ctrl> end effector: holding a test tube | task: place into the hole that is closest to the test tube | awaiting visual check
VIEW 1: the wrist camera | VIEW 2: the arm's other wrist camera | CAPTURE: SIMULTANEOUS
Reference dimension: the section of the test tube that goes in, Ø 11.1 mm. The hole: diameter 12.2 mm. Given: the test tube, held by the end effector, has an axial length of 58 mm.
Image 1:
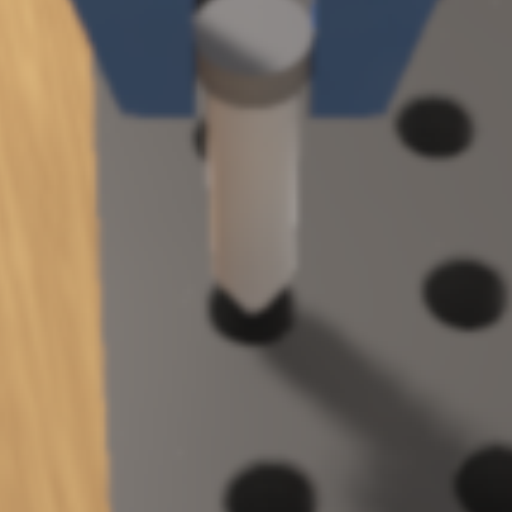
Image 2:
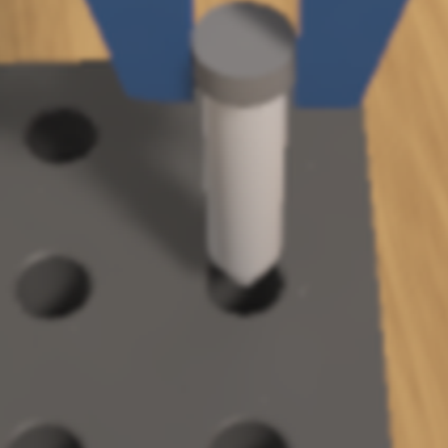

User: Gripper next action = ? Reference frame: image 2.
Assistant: It's lined up and straight, so push it straight in.
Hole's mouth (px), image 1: (252, 307)
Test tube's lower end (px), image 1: (253, 302)
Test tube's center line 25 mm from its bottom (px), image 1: (253, 200)
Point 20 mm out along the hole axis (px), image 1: (252, 227)
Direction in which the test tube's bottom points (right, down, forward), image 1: [0.00, 0.50, 0.86]
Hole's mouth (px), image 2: (244, 281)
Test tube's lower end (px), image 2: (244, 277)
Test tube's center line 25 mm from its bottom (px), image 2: (244, 187)
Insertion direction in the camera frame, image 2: [0.00, 0.51, 0.86]
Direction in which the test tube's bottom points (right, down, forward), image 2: [0.00, 0.50, 0.86]
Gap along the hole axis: 1.1 mm
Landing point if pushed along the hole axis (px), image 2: (244, 281)
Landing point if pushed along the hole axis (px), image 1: (253, 307)
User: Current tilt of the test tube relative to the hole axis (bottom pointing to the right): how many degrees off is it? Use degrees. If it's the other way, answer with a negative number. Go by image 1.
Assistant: 0
